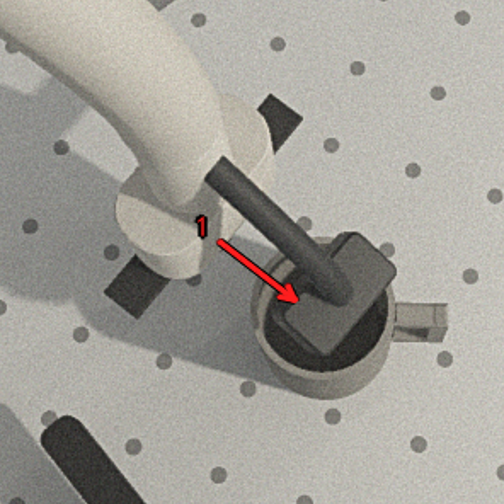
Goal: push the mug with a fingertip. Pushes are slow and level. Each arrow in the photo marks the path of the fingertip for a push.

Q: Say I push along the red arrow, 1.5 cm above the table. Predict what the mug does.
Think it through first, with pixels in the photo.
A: The push goes from (220, 241) to (294, 299).
In the photo, it goes mostly right.
The center of mass is at (336, 324). Projected to the push's height, it's at (336, 331).
The push's line passes through the center of mass.
Pushing right, through the center of mass, slides it with almost no turn.
Answer: It slides along with almost no turn.
